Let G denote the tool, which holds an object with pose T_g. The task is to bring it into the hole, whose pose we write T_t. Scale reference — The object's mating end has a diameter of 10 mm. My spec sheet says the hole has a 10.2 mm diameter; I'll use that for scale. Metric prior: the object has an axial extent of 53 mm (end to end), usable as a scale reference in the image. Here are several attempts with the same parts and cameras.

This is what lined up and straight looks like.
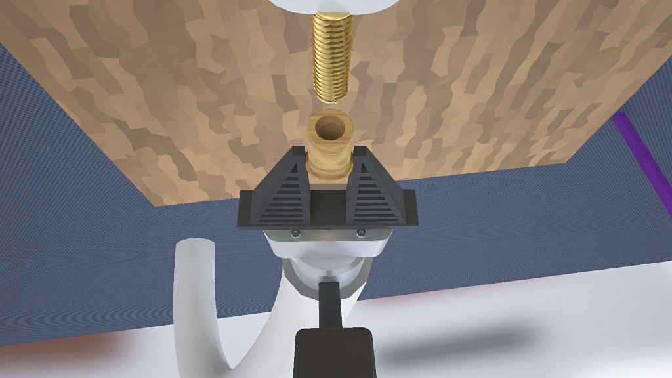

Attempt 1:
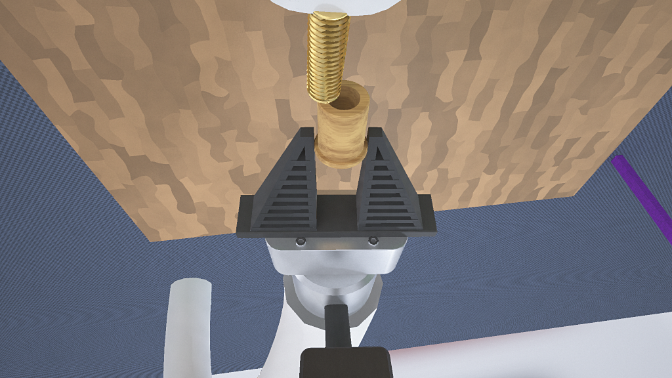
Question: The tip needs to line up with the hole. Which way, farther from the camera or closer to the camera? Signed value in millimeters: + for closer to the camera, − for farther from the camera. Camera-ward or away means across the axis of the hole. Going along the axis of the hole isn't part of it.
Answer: -1.5

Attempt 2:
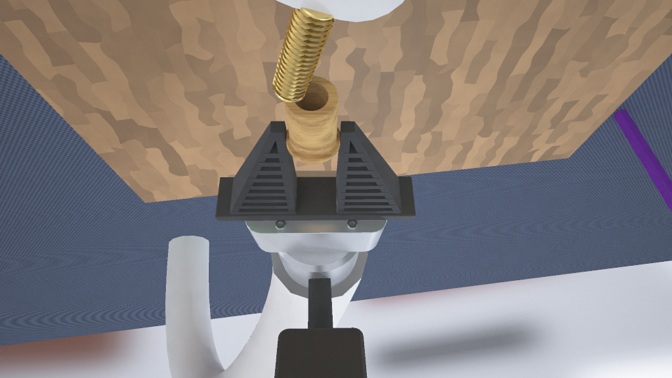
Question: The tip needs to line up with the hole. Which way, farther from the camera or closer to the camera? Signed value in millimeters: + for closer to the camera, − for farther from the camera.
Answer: 1.3

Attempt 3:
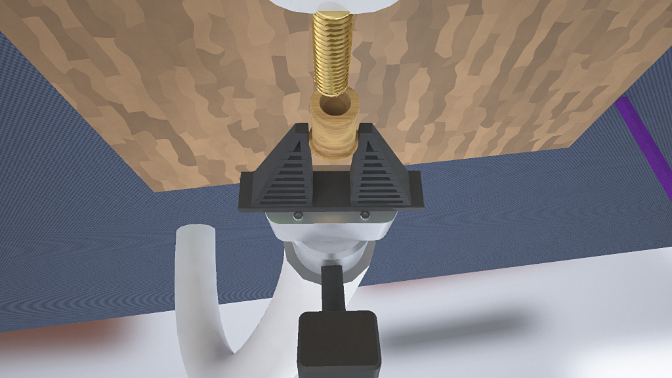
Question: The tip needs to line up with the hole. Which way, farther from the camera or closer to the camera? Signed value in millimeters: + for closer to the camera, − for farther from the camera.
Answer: -1.2

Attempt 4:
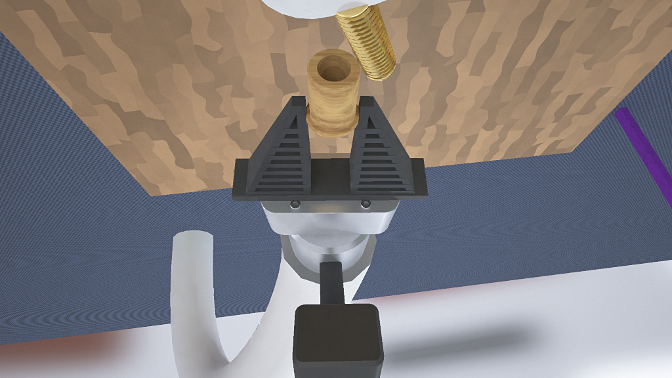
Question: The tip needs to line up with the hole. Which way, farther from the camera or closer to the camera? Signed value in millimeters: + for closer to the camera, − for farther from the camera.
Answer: -0.2

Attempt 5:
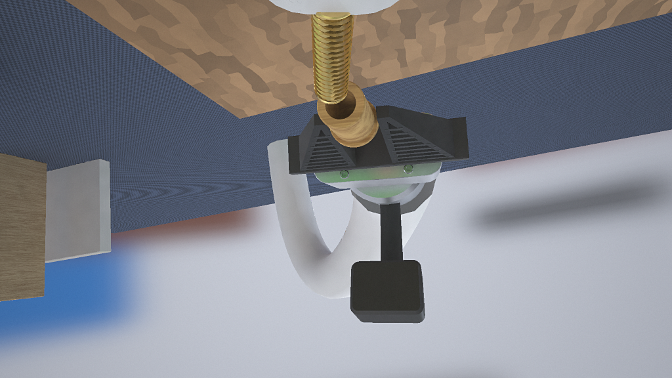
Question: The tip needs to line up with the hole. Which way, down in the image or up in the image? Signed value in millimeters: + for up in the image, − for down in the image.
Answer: 0.0

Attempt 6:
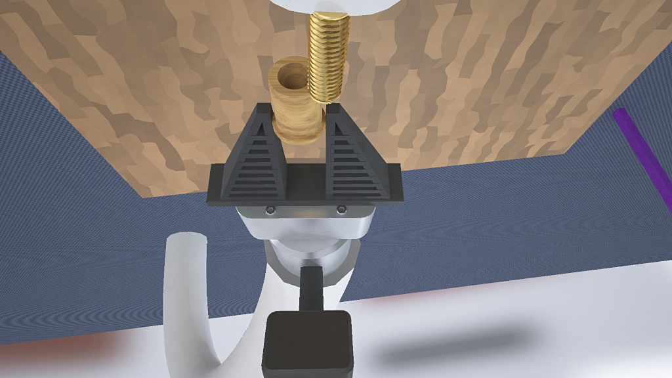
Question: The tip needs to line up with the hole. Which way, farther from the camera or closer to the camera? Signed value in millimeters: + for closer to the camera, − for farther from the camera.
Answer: -6.4

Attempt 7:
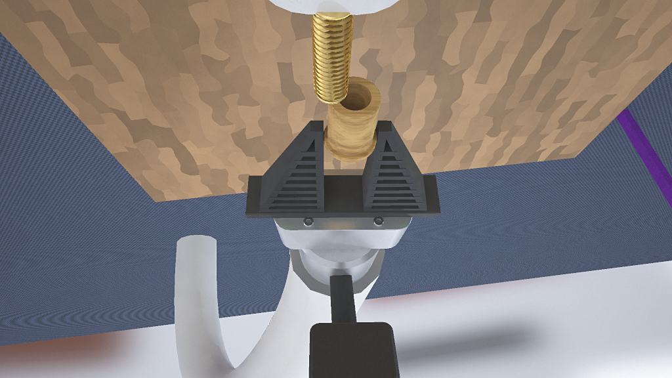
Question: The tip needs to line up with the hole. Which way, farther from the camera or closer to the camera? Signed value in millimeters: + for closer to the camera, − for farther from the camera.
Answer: -1.6
